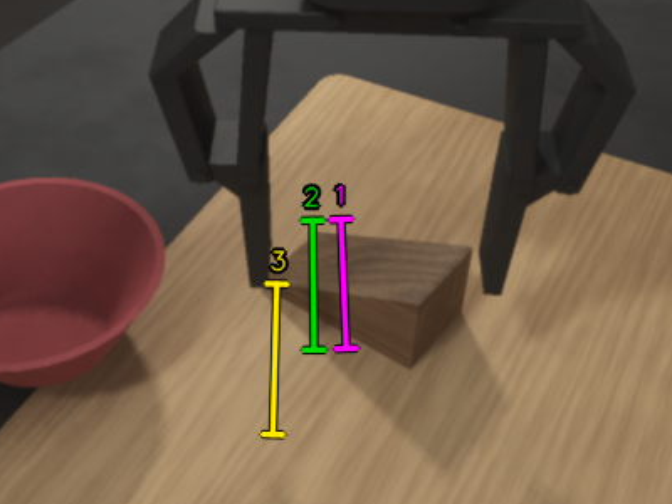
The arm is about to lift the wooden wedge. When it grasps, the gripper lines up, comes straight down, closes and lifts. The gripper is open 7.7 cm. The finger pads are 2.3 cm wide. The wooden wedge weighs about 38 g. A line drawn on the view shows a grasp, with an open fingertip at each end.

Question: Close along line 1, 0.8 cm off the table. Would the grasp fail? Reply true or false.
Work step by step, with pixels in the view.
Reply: Open fingertips: (340, 219) and (346, 348)
Way in: clear.
The fingers overlap it by 2.2 cm from their tips.
They meet a corner or a slope.
That's too steep for friction to hold.
Answer: true
